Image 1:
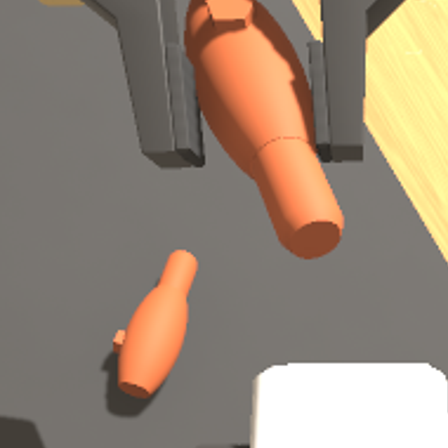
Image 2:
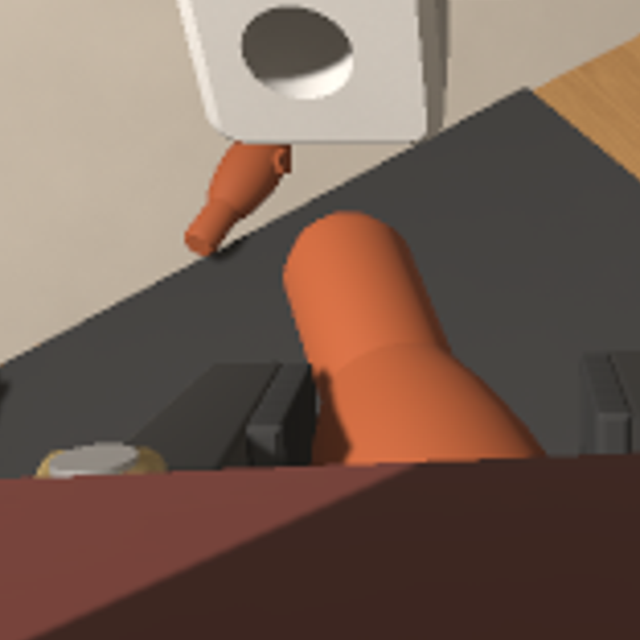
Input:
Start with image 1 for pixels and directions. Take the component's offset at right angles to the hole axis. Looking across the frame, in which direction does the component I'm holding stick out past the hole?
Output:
To the left.

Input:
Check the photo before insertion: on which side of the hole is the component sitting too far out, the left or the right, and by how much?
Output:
The left, 7.7 mm

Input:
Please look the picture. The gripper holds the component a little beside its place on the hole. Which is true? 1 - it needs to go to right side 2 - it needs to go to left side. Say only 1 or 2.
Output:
1

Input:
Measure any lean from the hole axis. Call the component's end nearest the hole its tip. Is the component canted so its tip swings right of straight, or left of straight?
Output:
Right

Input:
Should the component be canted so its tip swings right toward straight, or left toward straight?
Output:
Left
